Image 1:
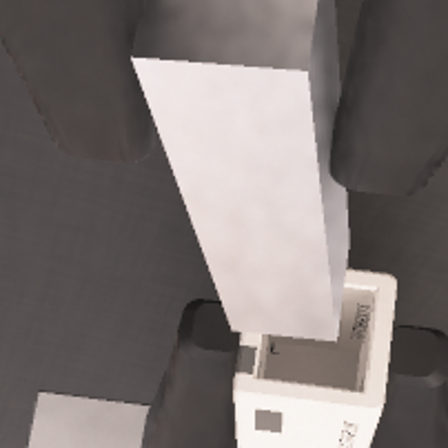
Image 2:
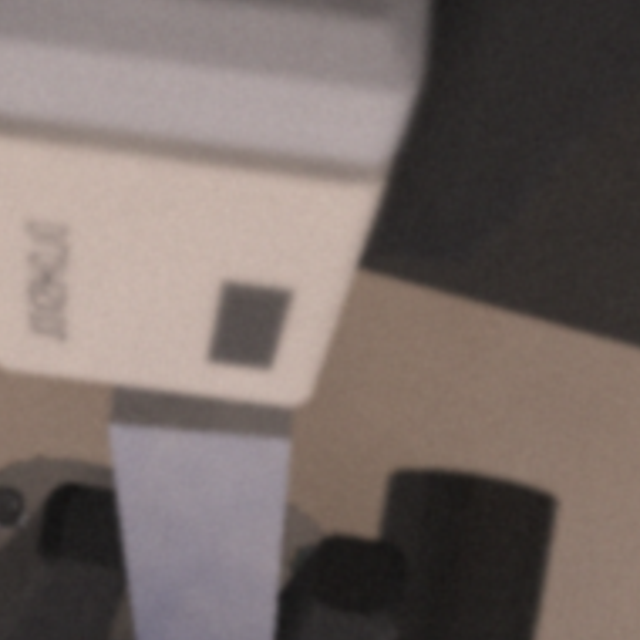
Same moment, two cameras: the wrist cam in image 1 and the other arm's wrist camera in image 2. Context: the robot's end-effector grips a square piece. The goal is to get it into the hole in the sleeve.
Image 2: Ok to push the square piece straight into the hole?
Not yet. Tilt the square piece's rear end 6 degrees left and 2 degrees away from the camera, pivoting on its tip. Move the square piece 2.9 mm left. Then guide it straight in.
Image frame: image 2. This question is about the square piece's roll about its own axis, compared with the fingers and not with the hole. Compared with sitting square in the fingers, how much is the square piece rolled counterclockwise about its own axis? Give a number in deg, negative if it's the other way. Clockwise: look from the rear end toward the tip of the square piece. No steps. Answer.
-2
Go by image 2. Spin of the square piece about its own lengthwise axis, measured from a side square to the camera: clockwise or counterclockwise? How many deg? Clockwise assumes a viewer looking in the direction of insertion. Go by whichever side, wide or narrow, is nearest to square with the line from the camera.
6 degrees counterclockwise
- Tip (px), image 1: (291, 286)
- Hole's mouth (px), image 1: (316, 332)
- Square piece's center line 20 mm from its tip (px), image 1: (272, 191)
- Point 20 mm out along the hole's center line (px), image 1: (328, 249)
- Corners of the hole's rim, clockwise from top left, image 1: (270, 276), (375, 289), (364, 390), (256, 376)
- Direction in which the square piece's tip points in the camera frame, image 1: [0.07, 0.27, 0.96]
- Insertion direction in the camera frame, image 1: [-0.03, 0.30, 0.95]
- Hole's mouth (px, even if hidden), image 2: (167, 248)
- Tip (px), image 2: (208, 350)
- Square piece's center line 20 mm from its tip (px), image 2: (209, 498)
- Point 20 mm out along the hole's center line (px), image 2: (145, 412)
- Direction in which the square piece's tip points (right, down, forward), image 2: [-0.01, -0.36, -0.93]
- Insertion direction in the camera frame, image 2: [0.08, -0.31, -0.95]
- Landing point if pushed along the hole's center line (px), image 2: (227, 255)
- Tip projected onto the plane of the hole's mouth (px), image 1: (288, 328)
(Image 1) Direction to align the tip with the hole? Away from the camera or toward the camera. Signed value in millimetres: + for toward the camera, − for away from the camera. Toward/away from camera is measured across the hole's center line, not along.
0.1
